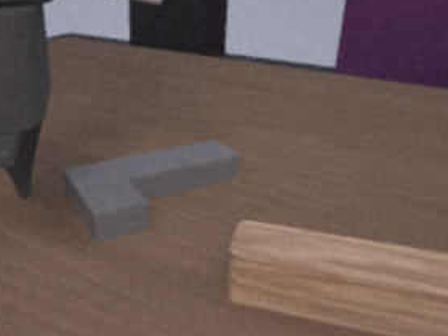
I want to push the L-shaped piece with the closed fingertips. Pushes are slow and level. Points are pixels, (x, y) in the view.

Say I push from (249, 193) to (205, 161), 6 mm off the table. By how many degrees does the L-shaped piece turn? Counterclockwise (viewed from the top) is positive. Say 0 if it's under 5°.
22
